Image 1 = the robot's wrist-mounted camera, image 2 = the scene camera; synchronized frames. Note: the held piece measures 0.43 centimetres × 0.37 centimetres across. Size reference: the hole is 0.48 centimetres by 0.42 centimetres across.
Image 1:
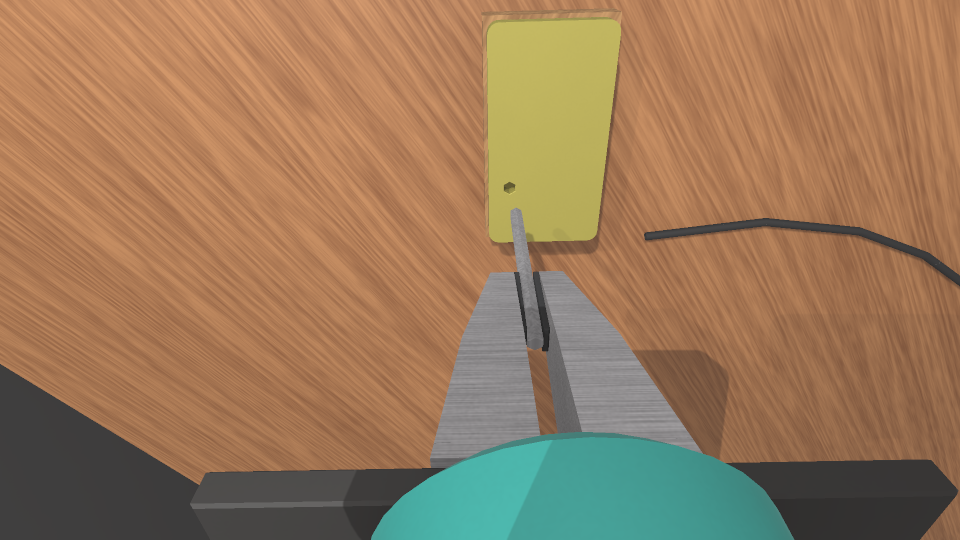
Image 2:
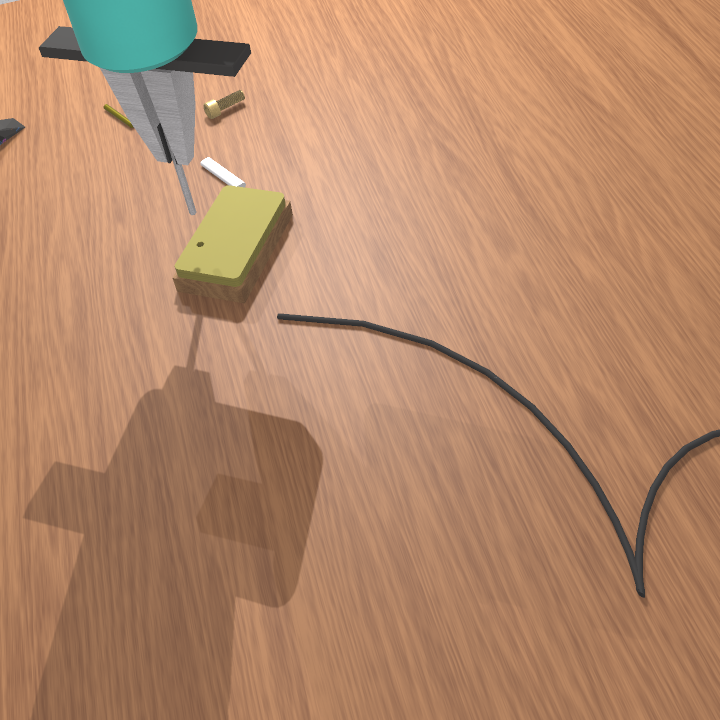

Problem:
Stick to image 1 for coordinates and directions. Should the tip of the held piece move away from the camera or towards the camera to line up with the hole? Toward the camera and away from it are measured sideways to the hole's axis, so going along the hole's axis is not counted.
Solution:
away
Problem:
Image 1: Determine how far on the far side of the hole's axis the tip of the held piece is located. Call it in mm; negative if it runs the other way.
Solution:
-1.1
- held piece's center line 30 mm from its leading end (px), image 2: (180, 173)
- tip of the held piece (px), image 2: (193, 213)
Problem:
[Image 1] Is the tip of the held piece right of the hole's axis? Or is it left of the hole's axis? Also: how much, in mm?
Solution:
right, 0.8 mm
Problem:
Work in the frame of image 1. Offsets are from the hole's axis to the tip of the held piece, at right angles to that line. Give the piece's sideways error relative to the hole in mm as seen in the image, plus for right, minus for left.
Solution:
+0.8 mm
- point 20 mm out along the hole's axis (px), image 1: (513, 211)
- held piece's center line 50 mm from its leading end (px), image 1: (529, 304)
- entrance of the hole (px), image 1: (509, 188)
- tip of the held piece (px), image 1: (515, 212)
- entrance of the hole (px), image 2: (200, 244)
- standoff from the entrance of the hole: 23.5 mm
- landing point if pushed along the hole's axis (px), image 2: (201, 243)
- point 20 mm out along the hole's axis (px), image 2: (192, 219)
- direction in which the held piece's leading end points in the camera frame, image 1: [0.00, -0.56, 0.83]
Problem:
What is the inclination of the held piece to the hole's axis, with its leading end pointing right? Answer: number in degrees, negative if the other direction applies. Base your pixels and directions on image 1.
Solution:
0
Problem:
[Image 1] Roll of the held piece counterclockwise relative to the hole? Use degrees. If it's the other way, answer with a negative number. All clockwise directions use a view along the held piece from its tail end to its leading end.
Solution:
0
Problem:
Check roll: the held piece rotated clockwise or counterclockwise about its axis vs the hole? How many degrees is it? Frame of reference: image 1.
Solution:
0°
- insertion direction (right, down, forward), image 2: [0.10, 0.64, 0.76]
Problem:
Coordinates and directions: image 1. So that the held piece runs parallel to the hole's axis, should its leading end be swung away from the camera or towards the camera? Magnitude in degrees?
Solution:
away, 1°
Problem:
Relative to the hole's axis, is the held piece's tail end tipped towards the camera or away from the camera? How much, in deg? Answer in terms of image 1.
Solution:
away, 1°
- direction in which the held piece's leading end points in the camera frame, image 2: [0.10, 0.63, 0.77]
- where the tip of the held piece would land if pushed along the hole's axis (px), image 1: (511, 185)
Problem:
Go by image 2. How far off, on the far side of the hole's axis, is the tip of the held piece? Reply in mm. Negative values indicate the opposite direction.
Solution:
0.7
